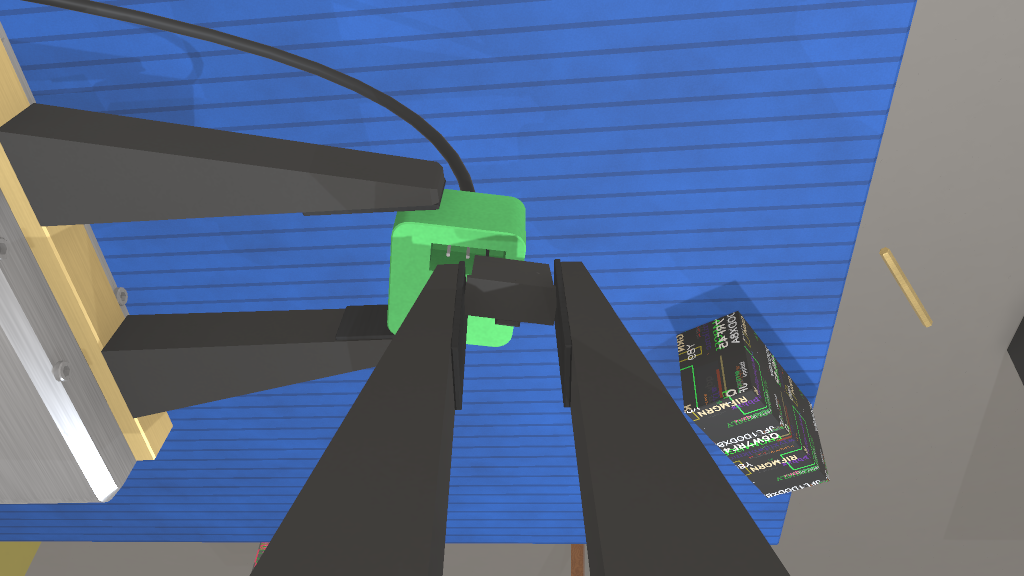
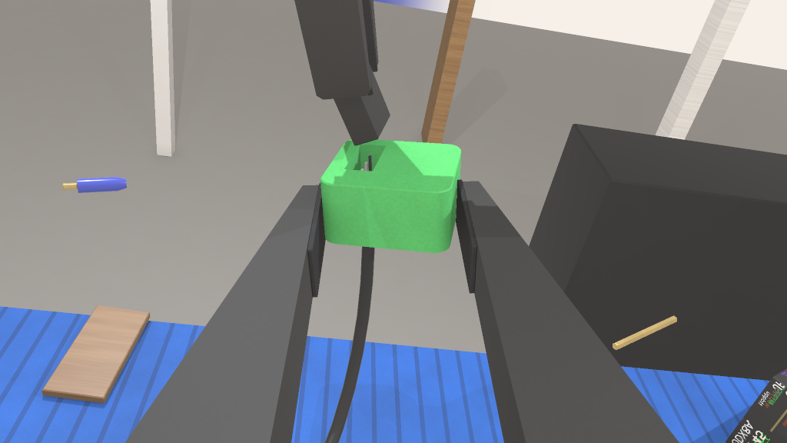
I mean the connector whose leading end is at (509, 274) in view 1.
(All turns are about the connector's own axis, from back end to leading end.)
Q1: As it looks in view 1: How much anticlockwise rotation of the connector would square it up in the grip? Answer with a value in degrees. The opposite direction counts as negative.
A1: 9
